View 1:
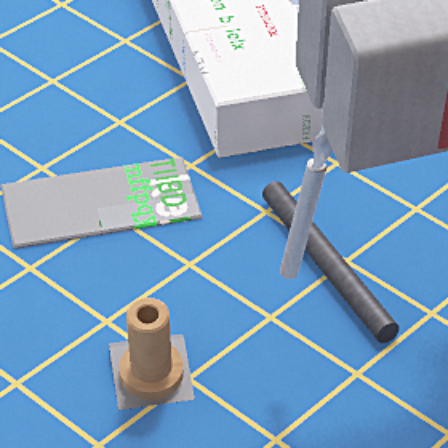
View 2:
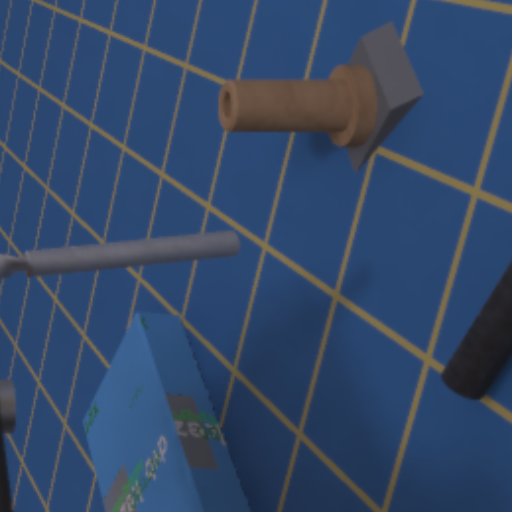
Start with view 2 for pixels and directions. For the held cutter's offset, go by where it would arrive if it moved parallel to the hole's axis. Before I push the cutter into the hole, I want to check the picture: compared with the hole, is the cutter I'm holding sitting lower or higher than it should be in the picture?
lower
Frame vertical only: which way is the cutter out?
Toward the bottom
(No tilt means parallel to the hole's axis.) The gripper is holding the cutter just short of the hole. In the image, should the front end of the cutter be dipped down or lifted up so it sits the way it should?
down
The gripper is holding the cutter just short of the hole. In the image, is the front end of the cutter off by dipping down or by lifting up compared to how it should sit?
up
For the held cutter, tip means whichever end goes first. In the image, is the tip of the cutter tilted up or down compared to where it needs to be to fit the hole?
up
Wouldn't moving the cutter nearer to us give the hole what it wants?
No
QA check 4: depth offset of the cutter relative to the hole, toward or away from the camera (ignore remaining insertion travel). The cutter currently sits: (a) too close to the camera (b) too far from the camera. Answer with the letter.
a
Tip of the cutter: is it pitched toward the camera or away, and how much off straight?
Away, 7°
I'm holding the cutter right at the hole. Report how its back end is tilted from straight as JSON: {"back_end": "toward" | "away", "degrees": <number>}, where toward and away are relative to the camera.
{"back_end": "toward", "degrees": 7}
